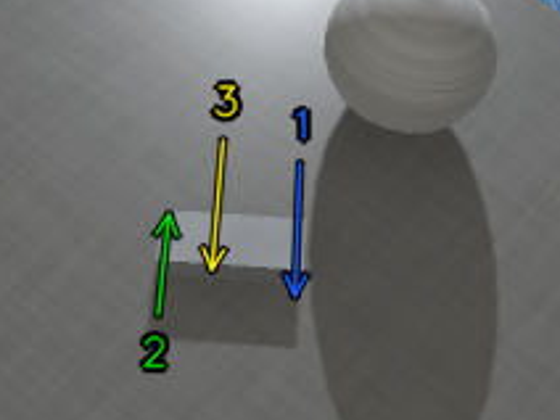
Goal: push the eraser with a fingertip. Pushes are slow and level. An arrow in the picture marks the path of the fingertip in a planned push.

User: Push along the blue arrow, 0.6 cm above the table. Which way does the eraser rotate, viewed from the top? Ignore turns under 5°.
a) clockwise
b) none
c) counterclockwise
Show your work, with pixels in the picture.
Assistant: The push goes from (300, 162) to (294, 295).
In the picture, it goes mostly down.
The center of mass is at (231, 246).
The push's line passes right of the center of mass.
Pushing down, right of the center of mass, turns it clockwise.
Answer: a
